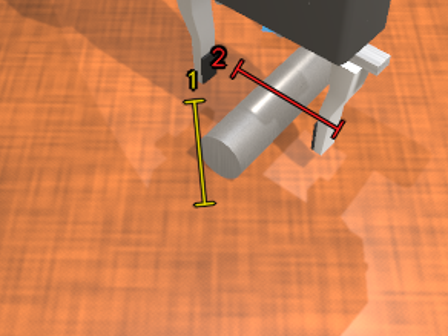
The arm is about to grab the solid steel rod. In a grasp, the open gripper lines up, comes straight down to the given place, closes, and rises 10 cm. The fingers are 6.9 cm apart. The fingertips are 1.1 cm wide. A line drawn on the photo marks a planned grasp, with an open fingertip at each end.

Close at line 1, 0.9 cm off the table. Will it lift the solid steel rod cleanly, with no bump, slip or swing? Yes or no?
No
